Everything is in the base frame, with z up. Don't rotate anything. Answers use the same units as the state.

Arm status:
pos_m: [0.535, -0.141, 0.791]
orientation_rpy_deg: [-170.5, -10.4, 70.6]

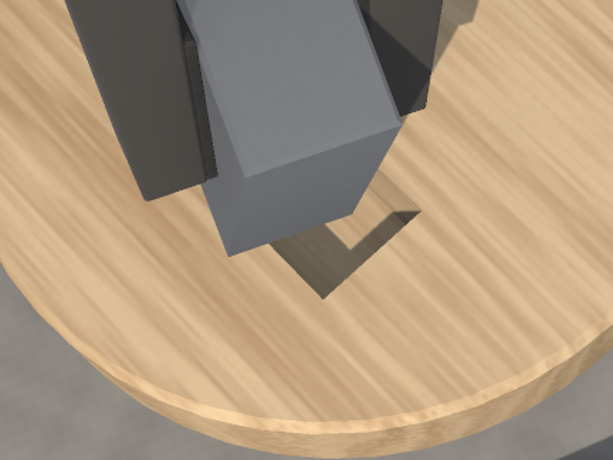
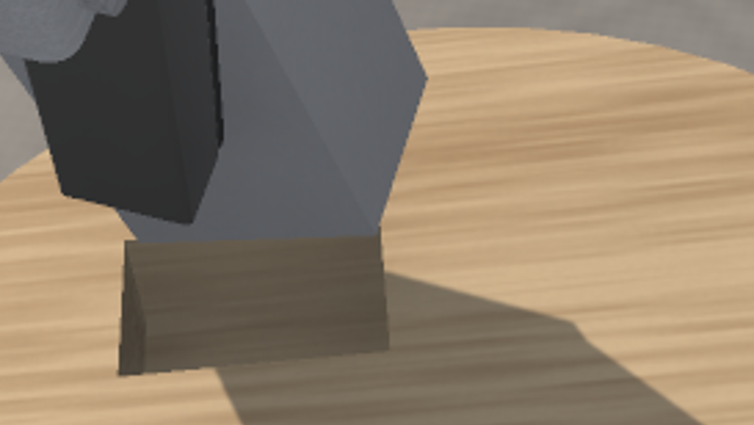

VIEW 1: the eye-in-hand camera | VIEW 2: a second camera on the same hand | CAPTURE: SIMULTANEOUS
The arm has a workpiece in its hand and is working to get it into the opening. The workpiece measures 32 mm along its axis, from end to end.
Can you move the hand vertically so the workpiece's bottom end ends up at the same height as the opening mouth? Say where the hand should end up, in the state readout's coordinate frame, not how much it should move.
[0.535, -0.141, 0.780]

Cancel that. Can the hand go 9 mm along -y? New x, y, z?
[0.535, -0.150, 0.791]

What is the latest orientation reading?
[-170.5, -10.4, 70.6]
